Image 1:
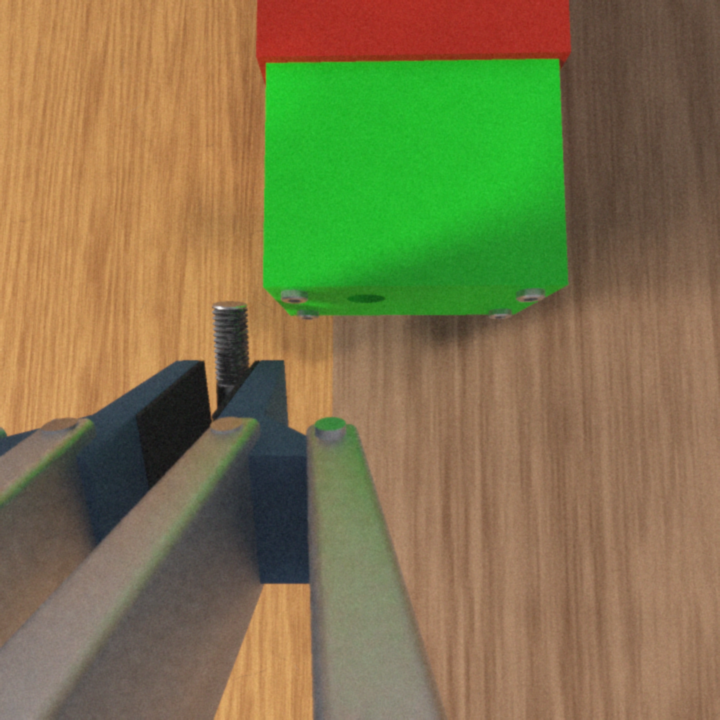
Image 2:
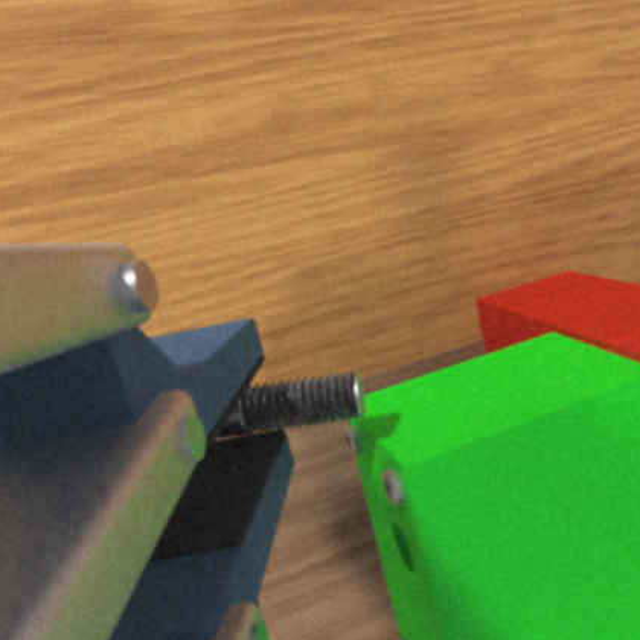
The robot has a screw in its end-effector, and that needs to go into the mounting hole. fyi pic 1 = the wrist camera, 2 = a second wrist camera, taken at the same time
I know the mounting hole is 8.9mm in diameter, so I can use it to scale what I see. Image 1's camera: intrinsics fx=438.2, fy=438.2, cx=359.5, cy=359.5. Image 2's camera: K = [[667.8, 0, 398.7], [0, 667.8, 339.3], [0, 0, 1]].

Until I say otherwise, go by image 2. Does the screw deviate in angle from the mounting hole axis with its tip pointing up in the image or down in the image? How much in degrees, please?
Down, 13°
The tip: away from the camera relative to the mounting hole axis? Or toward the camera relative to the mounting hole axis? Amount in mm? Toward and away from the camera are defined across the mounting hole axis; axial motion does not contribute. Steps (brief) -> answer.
Image 2: tip at (361, 394), mounting hole at (402, 547)
Image 1: tip at (229, 303), mounting hole at (366, 298)
Let g be the gap along the axis, d the offset away from image 2's camera, and s the offset downward in image 2
s ≈ -25.4 mm
In image 2 it looks -2.4 mm out along the axis: 0.98 g + 0.2 d + 0.02 s = -2.4
In image 1 it looks -30.4 mm across the axis (right is positive): 0.48 d + 0.88 s = -30.4
Solving: g = 1.5 mm, d = -16.8 mm
Final answer: Toward, 16.8 mm
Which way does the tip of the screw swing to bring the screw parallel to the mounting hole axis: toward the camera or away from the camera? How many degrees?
Away, 18°
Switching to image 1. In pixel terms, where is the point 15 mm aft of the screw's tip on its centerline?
(232, 367)
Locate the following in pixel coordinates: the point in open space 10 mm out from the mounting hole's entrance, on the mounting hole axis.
(366, 342)
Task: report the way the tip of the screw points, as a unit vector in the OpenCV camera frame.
[0.05, -0.95, -0.29]
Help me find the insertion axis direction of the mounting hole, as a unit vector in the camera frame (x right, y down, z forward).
[0.00, -1.00, 0.08]
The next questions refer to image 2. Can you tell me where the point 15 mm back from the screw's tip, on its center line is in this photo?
(267, 407)
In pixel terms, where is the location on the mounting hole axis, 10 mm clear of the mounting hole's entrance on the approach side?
(349, 569)
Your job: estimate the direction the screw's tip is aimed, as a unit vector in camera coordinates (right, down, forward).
[0.99, -0.14, -0.05]
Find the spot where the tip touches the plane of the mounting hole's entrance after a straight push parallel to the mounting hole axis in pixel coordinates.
(370, 391)
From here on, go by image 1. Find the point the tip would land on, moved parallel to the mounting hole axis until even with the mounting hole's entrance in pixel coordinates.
(230, 297)
